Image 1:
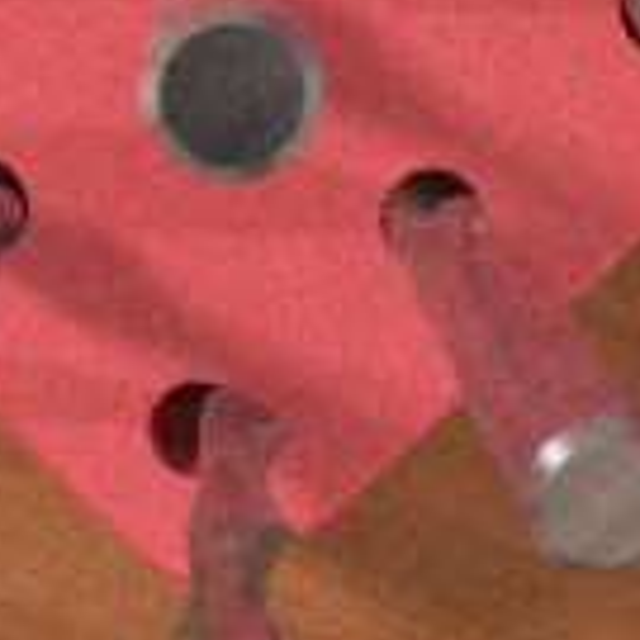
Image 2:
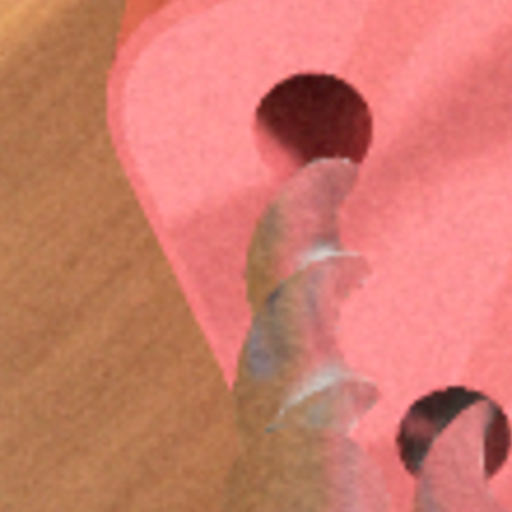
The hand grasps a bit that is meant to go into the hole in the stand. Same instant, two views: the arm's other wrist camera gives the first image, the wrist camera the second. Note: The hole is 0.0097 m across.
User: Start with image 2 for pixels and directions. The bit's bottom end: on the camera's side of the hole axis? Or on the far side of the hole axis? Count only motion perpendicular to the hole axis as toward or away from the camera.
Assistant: Far side

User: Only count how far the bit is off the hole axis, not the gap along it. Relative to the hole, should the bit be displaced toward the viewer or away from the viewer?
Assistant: Toward the viewer

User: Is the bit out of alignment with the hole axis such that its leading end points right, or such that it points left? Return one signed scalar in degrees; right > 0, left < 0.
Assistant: 1

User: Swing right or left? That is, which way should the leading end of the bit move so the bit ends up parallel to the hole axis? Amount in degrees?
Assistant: Left, 1°

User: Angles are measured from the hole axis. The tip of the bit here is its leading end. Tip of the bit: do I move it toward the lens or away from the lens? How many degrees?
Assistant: Toward the lens, 3°

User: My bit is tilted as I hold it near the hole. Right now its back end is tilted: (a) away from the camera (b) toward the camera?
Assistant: b

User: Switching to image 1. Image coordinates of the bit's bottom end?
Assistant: (248, 420)

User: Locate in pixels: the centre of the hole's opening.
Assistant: (198, 430)

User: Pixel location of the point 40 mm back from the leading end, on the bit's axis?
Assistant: (240, 599)

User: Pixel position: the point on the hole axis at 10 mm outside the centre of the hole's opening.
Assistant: (198, 463)

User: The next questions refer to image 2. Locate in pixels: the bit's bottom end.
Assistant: (310, 195)

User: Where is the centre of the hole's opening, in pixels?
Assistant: (312, 129)

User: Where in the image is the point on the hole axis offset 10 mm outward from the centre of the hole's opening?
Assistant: (314, 171)

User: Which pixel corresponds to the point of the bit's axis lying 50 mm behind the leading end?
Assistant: (305, 448)

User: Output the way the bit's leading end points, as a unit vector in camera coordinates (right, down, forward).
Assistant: [0.02, -0.25, 0.97]

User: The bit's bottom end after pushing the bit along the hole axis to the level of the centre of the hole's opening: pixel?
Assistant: (309, 187)

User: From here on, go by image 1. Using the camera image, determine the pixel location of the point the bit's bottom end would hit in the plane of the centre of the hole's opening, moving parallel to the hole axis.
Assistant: (248, 415)

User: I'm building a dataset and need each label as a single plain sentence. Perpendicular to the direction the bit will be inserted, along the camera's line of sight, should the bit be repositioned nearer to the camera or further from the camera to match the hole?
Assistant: It should be repositioned further from the camera.

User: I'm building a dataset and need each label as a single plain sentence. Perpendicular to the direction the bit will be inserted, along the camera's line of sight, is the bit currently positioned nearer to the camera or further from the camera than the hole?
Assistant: It is positioned nearer to the camera.
